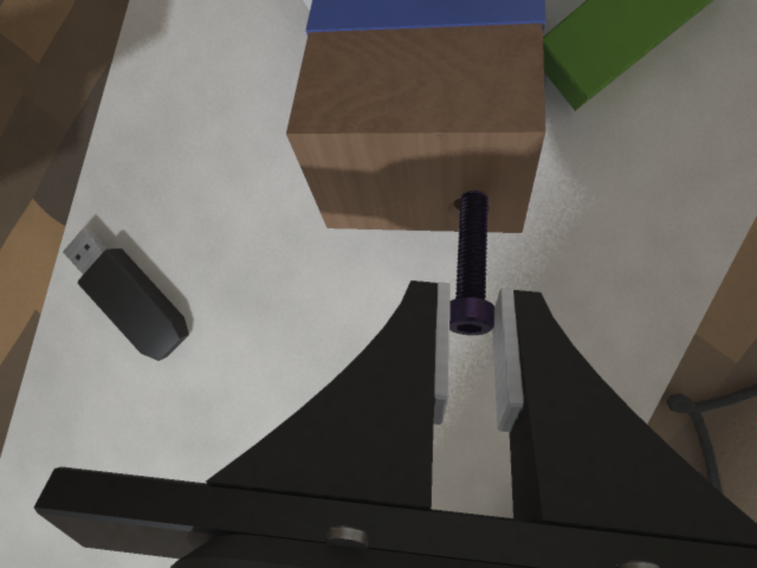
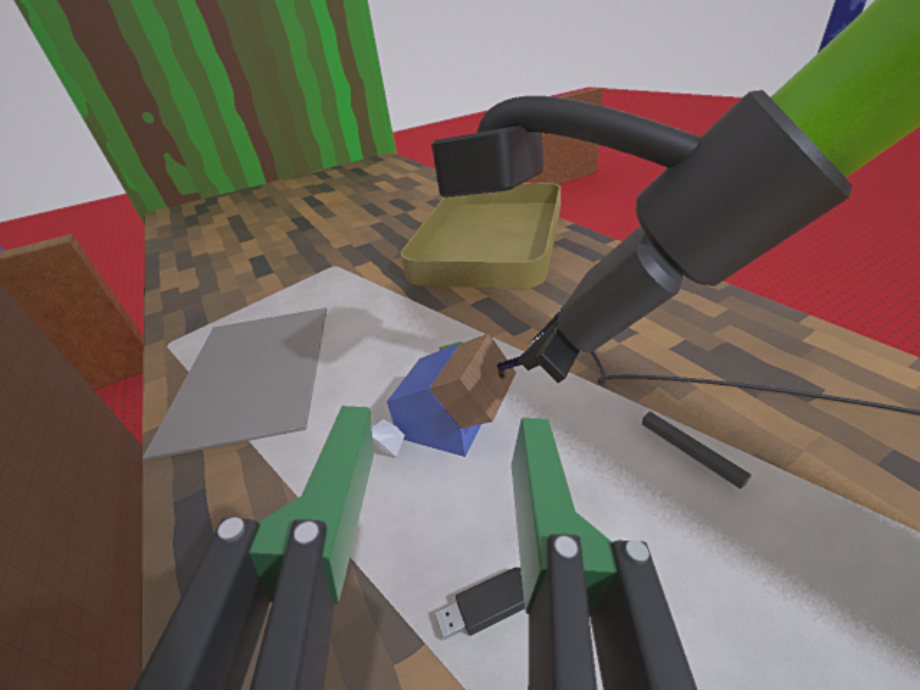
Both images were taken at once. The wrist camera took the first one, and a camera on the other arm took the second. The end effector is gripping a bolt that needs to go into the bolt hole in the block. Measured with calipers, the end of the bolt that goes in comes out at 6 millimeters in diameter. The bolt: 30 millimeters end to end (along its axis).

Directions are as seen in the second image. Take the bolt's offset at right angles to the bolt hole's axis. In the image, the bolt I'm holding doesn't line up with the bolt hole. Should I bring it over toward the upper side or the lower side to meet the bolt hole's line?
lower
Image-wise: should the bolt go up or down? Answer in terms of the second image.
Down
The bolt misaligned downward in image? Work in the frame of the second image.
No
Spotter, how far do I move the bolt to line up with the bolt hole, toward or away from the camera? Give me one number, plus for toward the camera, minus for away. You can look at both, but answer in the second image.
-1 mm
